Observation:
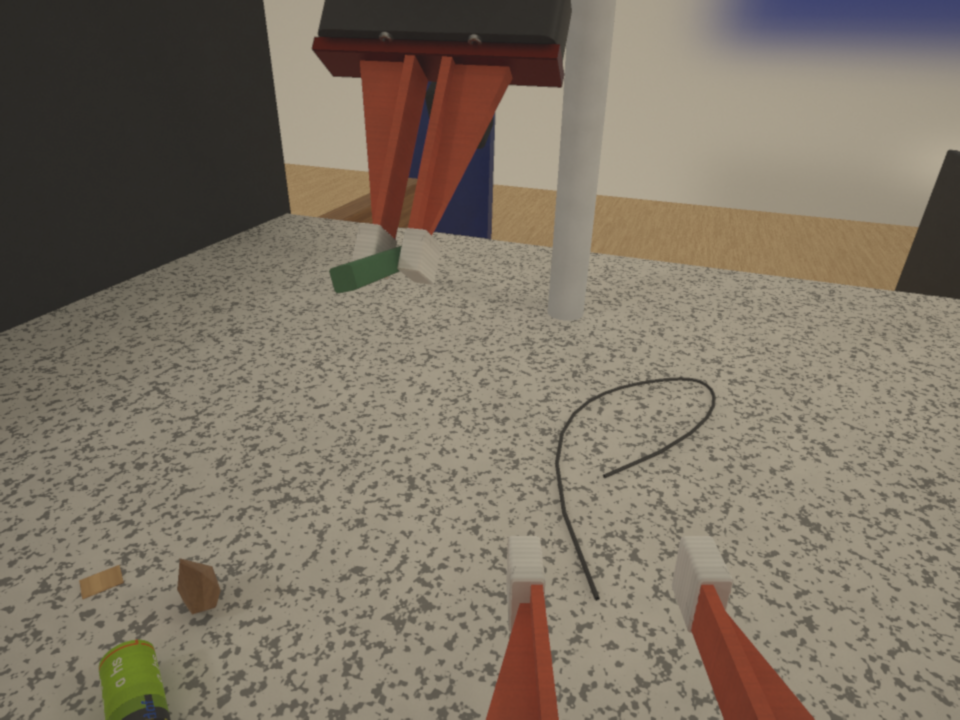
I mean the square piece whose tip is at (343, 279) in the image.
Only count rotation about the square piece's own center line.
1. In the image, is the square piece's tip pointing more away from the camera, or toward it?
Toward
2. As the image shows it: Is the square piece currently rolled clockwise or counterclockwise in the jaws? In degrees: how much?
Counterclockwise, 17 degrees
